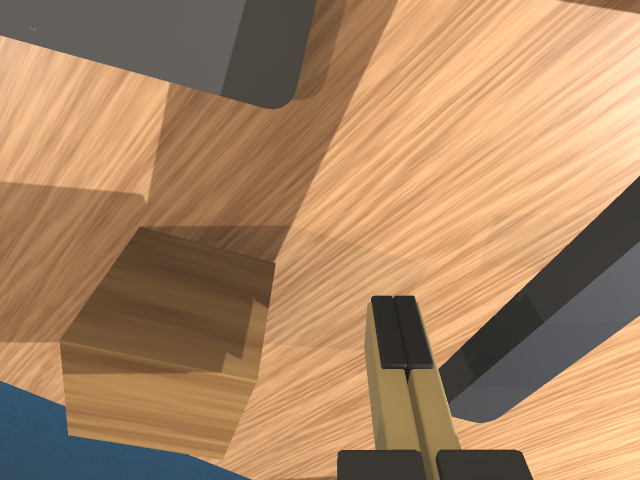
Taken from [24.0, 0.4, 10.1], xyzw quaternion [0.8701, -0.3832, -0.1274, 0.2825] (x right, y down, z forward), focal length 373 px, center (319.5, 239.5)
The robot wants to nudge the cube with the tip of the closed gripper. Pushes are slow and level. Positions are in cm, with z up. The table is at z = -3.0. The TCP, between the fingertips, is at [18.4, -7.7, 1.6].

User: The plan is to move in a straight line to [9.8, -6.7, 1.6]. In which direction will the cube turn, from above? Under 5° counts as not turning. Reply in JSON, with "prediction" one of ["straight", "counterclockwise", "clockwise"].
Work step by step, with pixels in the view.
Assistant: The push goes from [389, 322] to [219, 412].
In the view, it goes mostly left.
The center of mass is at [180, 341]. Projected to the push's height, it's at [168, 375].
The push's line passes below the center of mass.
Pushing left, below the center of mass, turns it clockwise.
Answer: {"prediction": "clockwise"}

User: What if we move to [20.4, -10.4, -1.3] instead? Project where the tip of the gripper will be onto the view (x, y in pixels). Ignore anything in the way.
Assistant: [458, 274]

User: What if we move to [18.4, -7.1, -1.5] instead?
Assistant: [366, 254]

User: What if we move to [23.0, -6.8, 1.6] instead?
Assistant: [492, 225]
